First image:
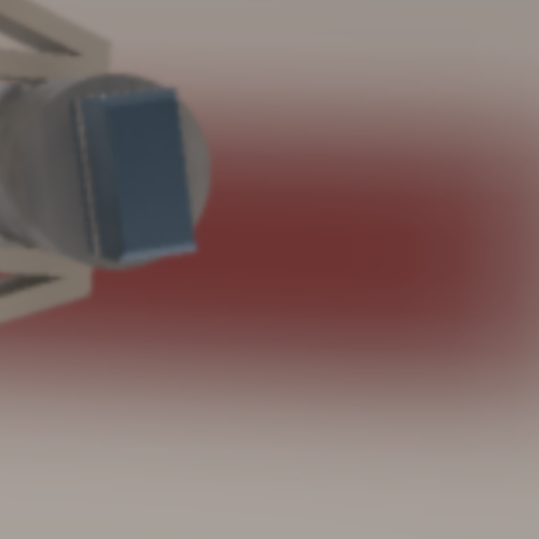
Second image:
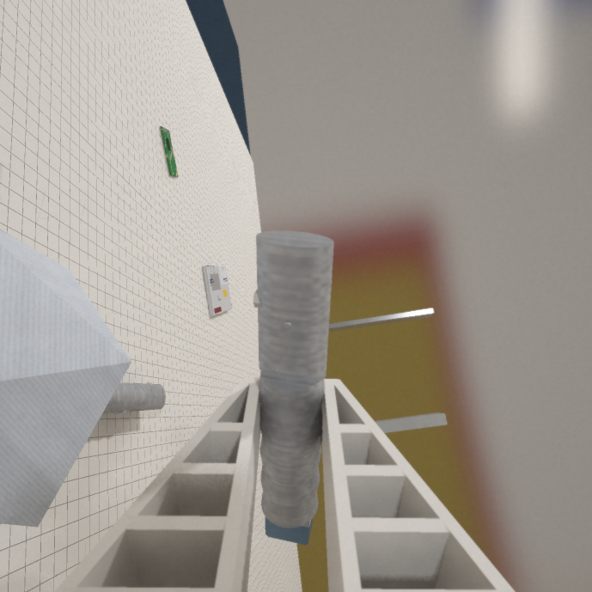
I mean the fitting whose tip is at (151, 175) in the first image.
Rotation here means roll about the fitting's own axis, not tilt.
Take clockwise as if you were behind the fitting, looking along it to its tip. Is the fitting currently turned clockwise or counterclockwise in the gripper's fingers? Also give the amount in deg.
Clockwise, 13°
